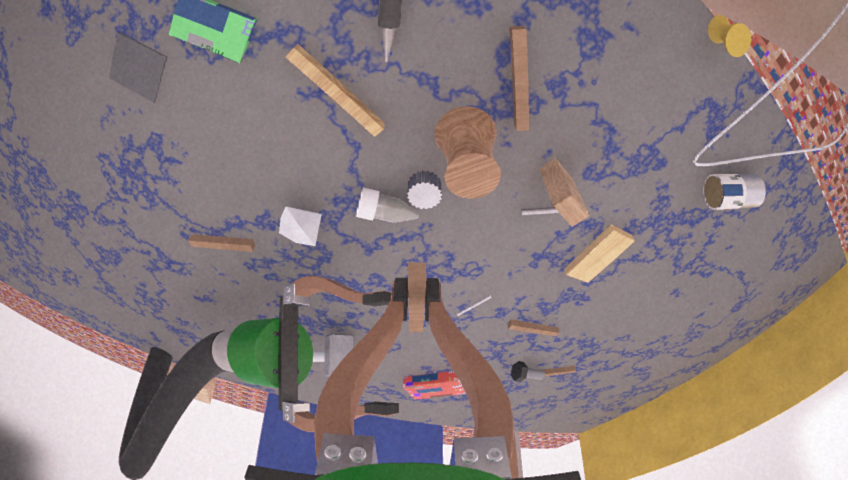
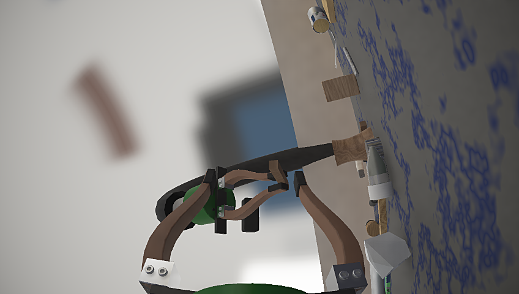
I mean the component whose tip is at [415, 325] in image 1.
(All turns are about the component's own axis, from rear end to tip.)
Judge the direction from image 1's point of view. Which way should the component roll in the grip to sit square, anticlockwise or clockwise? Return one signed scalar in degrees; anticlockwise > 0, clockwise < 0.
-2

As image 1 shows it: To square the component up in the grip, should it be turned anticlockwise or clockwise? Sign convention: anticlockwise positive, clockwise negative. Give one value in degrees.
-2

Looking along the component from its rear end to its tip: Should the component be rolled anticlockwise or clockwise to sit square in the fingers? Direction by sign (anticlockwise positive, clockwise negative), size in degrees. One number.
-2

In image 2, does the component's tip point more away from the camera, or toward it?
Toward
